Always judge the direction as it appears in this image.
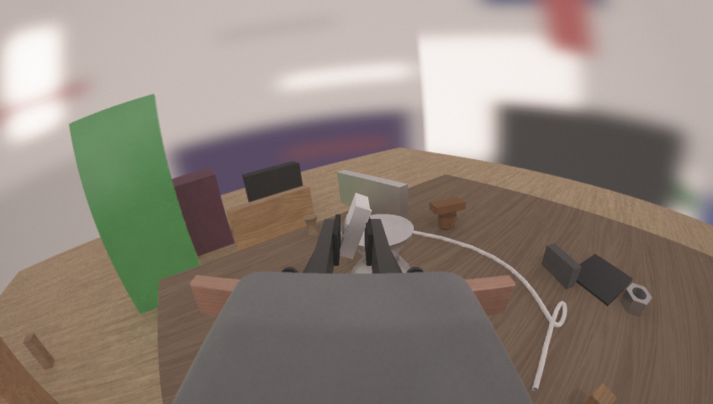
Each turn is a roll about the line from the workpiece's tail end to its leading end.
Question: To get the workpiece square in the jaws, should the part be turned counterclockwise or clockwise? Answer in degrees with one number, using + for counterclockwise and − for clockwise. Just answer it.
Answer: 19
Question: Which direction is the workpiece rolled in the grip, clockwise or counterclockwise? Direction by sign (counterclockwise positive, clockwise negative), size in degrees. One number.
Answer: -19
